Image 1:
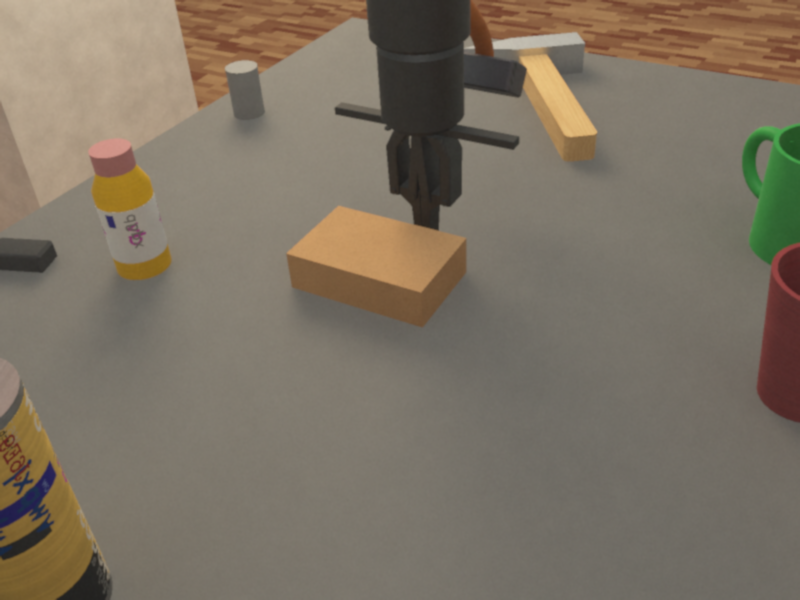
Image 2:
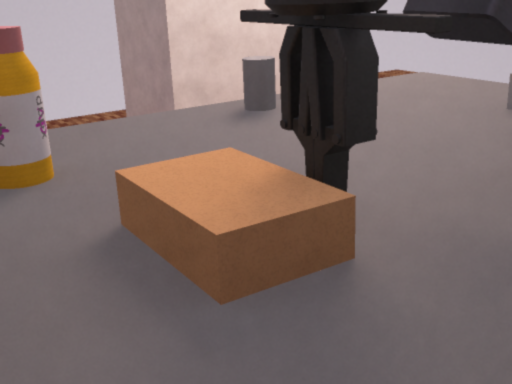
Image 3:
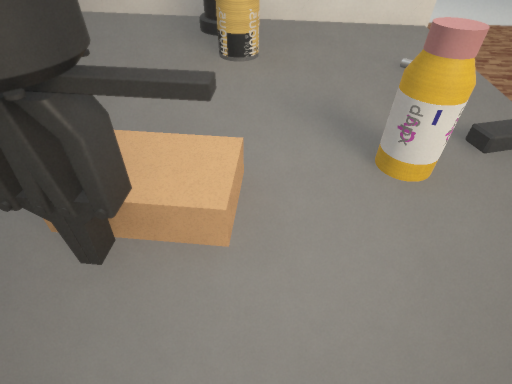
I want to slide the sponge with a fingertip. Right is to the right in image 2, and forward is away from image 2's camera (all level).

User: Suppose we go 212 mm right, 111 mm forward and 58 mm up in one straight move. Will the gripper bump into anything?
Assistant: No.
